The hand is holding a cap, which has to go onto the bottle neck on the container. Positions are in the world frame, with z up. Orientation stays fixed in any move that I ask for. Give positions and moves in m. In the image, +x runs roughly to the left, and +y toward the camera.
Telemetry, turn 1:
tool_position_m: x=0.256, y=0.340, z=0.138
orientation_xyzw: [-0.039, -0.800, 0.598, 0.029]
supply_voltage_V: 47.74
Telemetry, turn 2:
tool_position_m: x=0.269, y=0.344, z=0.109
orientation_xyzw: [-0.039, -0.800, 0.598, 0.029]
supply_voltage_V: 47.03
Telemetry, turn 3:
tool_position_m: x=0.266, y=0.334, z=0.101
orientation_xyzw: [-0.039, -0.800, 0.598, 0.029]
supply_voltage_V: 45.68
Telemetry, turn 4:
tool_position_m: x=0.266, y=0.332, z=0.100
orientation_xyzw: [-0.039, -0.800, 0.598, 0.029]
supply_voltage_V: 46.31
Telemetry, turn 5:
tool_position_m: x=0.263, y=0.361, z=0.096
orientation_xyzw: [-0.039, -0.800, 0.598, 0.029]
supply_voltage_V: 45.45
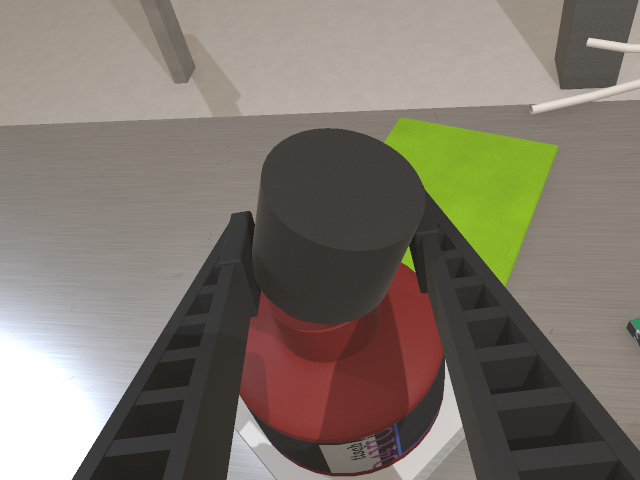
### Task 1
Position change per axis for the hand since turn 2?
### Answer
x=-0.006, y=0.017, z=-0.013
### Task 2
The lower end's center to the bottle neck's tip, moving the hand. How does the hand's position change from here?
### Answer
x=0.003, y=-0.005, z=-0.016
